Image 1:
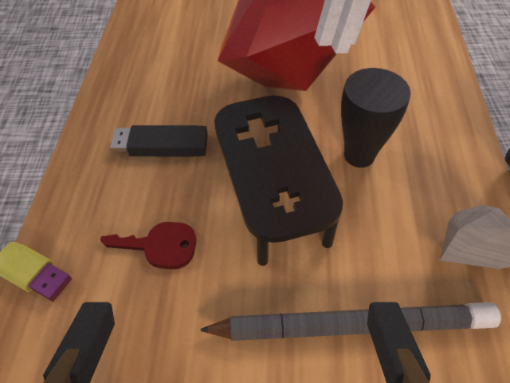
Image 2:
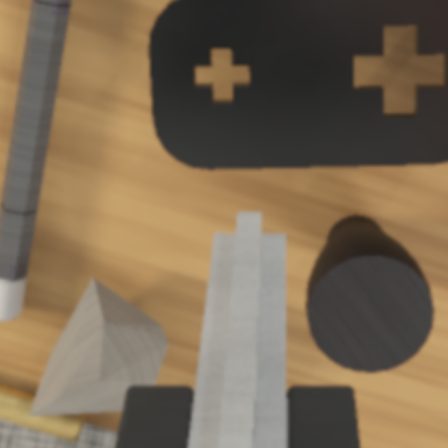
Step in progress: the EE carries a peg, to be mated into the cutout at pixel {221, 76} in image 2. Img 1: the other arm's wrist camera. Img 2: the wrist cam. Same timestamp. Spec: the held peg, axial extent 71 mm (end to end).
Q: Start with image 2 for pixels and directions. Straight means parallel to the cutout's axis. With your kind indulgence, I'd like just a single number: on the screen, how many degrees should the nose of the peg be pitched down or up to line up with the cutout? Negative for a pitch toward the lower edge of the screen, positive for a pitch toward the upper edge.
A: -9°
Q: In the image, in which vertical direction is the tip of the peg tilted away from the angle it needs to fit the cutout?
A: Up
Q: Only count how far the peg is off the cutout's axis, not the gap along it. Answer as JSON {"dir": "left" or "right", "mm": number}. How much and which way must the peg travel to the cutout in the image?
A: {"dir": "left", "mm": 8.2}
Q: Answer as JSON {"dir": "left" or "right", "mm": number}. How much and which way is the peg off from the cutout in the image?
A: {"dir": "right", "mm": 8.2}
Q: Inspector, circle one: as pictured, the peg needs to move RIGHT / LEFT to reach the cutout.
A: Left
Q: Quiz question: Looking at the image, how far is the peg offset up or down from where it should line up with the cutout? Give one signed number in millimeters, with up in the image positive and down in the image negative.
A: -14.7 mm
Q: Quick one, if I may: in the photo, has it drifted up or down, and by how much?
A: Down, 14.7 mm
